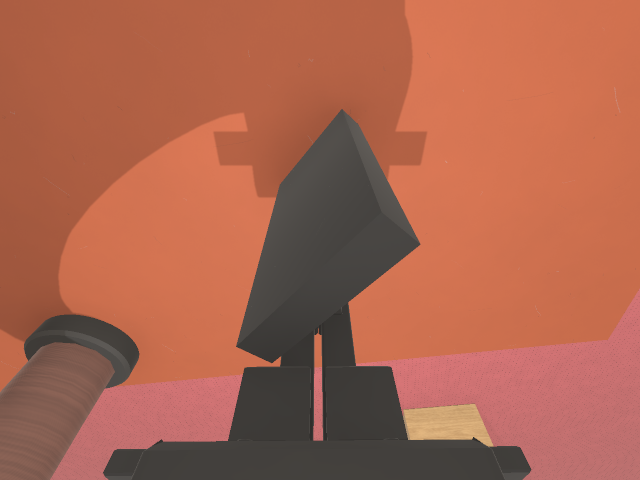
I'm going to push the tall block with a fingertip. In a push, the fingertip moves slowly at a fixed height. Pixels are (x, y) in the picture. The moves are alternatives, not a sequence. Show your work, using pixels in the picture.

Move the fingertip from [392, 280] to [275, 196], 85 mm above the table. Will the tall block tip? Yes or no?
Center of mass: [316, 200]
The push is 85 mm up, and the edge of the base is 7 mm past the center of mass.
Tipping takes table friction over about 0.1, and most tables have more.
Answer: Yes

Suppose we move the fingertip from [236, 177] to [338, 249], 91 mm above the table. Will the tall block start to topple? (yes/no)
Center of mass: [316, 200]
The push is 91 mm up, and the edge of the base is 7 mm past the center of mass.
Tipping takes table friction over about 0.1, and most tables have more.
Answer: yes
